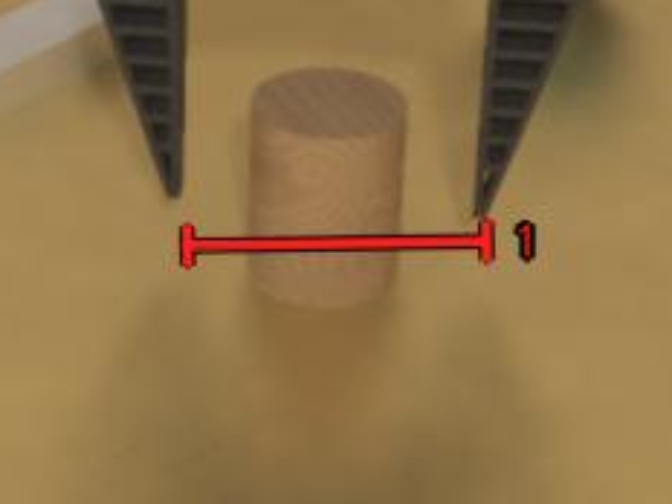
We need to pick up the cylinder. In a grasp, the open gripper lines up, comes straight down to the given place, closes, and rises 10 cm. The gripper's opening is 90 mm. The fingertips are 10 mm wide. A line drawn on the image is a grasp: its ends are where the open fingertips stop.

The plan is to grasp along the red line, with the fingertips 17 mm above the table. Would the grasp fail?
No
